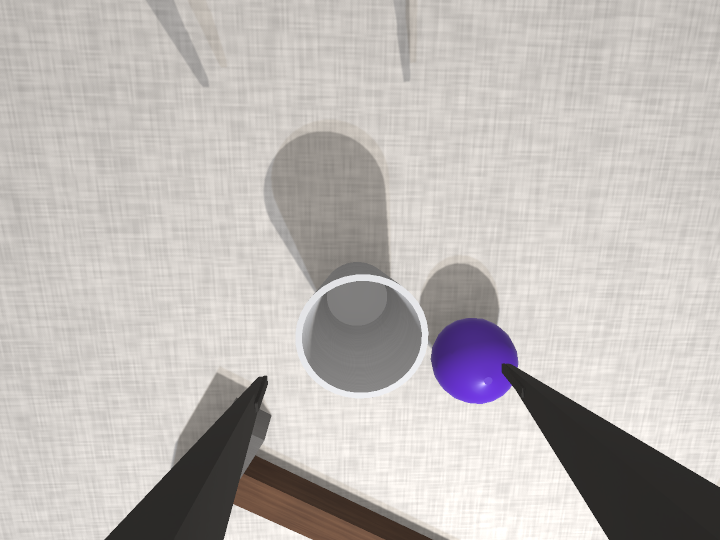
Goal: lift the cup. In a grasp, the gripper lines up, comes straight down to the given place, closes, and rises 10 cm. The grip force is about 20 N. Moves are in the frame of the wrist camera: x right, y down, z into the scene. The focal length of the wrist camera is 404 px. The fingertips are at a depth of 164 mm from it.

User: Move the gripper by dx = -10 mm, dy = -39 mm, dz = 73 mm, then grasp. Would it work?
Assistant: No.
